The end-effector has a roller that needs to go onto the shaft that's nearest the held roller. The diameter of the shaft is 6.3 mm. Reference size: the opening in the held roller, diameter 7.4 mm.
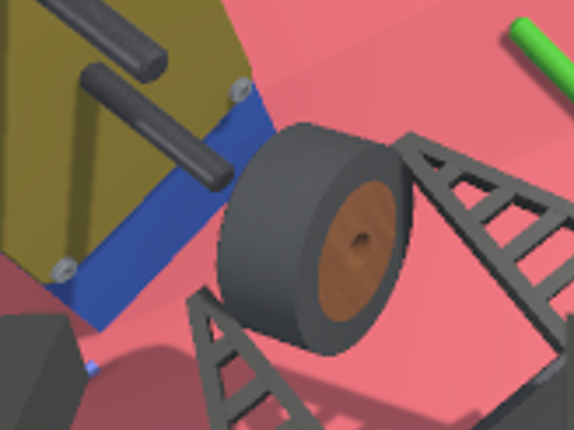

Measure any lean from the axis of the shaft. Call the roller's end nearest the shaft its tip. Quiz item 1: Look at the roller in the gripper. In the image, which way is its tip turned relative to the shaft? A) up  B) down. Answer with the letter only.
B

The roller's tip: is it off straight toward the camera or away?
Away, by 10.8°.

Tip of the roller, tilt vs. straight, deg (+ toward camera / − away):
-10.8°
